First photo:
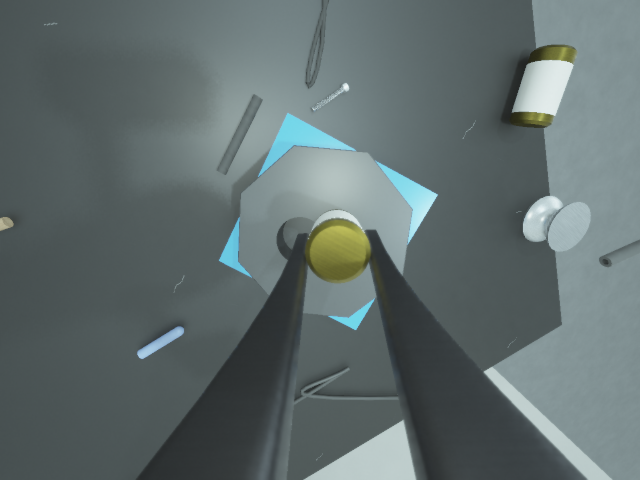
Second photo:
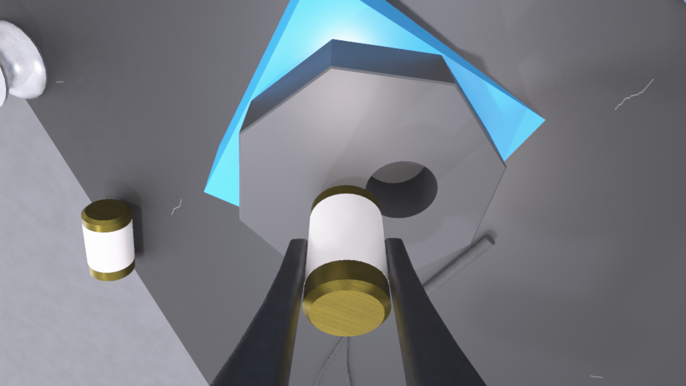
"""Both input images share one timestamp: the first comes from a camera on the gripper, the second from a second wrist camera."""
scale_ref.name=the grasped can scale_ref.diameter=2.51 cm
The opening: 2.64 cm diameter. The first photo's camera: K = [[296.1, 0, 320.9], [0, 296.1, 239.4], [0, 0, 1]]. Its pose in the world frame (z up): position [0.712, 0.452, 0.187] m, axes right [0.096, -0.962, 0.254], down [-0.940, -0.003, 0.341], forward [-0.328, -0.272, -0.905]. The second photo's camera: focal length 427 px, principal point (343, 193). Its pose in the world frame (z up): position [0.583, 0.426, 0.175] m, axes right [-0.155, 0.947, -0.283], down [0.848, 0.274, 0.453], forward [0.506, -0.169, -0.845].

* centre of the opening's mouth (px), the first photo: (300, 240)
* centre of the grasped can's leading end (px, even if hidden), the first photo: (336, 232)
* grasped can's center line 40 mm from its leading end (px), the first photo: (337, 250)
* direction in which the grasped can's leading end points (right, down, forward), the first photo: [0.04, -0.20, 0.98]
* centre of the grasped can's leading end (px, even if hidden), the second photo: (345, 209)
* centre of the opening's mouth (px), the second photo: (401, 191)
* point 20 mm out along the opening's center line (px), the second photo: (407, 228)
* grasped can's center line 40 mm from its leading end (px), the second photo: (346, 299)
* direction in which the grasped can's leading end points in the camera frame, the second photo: [0.00, -0.62, 0.78]
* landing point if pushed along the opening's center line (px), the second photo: (345, 200)
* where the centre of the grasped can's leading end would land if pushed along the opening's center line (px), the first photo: (336, 231)

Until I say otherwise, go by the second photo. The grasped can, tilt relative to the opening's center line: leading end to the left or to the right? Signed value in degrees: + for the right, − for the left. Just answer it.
0

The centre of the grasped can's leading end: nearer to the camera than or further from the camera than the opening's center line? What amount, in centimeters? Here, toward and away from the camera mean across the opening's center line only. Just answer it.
further, 0.22 cm

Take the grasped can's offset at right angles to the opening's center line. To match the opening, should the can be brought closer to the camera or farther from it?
Closer

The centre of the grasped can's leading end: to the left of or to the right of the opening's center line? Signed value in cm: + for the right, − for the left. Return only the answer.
-2.05

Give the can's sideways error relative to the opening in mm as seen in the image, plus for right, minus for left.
-20.5 mm

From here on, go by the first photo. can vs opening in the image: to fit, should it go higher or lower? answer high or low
low
